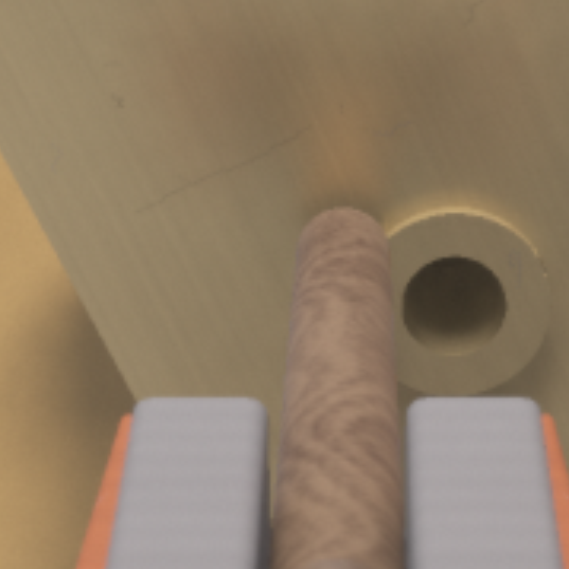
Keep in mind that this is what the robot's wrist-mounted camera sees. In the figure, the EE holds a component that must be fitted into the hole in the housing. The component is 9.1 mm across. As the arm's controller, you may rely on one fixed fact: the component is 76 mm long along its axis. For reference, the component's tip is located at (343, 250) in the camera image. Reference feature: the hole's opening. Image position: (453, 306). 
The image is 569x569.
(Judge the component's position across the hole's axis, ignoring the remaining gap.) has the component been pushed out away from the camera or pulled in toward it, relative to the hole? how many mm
pulled in toward the camera, 6.9 mm
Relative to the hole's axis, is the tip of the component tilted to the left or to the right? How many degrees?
0°
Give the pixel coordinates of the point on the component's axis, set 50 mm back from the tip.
(339, 459)
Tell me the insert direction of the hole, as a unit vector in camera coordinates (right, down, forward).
[0.00, -0.39, 0.92]
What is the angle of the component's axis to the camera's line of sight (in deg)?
18°
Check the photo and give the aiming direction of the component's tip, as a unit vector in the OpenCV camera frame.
[0.00, -0.39, 0.92]
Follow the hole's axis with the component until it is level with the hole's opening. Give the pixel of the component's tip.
(343, 246)
